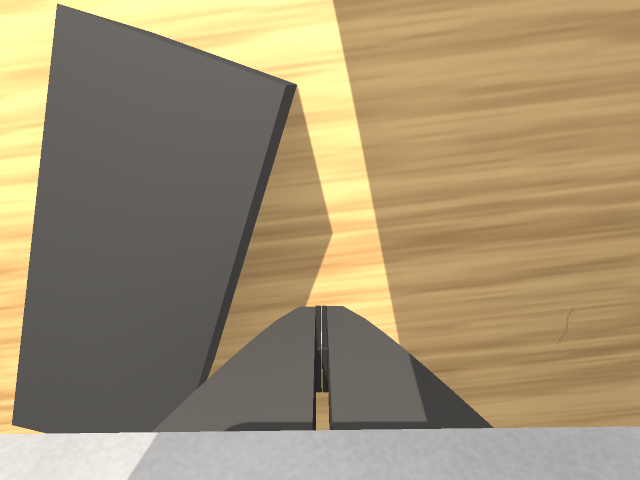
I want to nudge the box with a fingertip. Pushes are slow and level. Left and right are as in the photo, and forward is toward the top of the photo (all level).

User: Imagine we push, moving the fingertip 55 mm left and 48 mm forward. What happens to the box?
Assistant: It slides, and turns counterclockwise by about 25° (seen from above).
